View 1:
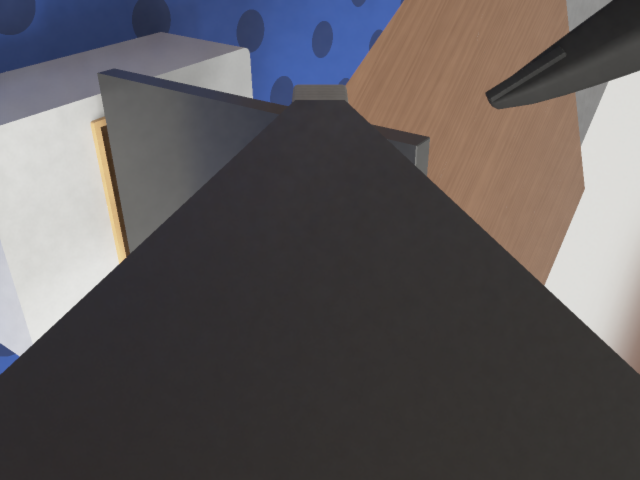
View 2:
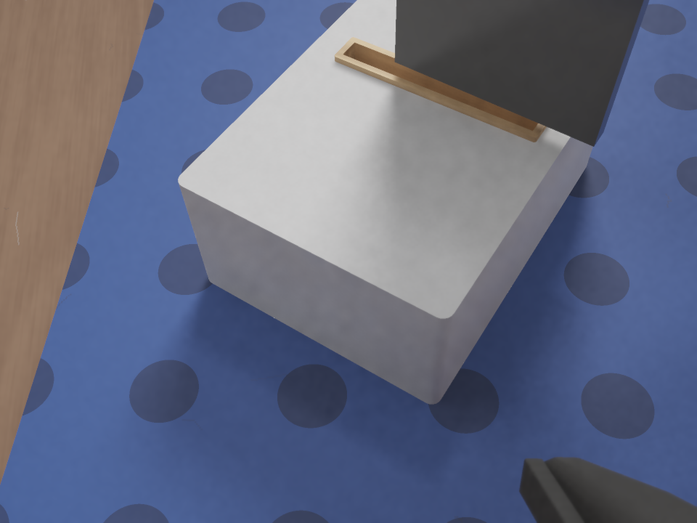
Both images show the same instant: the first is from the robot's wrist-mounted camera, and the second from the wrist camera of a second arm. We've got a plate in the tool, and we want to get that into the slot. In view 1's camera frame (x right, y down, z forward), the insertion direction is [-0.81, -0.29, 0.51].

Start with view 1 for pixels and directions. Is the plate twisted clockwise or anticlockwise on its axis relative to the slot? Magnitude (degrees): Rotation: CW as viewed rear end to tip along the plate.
Clockwise, 1 deg

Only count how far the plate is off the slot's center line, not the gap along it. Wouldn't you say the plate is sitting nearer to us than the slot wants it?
Yes

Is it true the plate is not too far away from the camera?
Yes

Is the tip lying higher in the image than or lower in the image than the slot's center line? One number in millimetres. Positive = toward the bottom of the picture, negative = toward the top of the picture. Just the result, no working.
-11.4

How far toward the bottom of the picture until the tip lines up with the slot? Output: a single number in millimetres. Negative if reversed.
11.4
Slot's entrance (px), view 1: [126, 212]
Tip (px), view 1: [122, 167]
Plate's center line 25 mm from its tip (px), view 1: [186, 189]
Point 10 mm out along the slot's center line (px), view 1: [149, 222]
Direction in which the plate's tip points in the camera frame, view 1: [-0.82, -0.28, 0.51]
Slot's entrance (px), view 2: [438, 84]
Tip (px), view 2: [494, 96]
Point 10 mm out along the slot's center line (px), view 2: [441, 52]
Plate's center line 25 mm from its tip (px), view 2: [509, 10]
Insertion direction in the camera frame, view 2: [0.03, 0.58, 0.81]
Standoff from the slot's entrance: 2.7 mm
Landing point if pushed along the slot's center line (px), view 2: [493, 104]
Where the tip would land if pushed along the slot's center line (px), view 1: [116, 165]

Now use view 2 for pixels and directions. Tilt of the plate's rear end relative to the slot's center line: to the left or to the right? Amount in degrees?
0 deg

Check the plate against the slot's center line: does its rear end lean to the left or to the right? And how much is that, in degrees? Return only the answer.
0 deg
